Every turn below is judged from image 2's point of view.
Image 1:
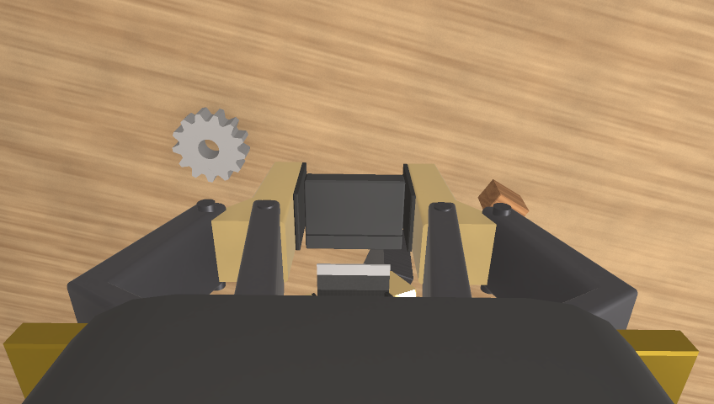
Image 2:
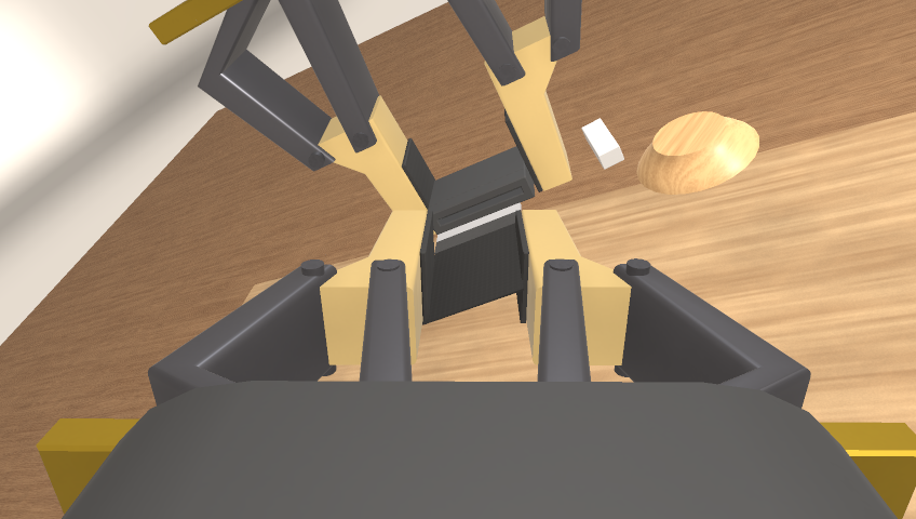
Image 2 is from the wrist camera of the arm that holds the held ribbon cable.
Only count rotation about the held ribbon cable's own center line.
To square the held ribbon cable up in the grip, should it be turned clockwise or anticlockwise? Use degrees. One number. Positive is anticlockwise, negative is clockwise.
-25

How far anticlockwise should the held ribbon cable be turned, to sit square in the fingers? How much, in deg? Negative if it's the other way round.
-25
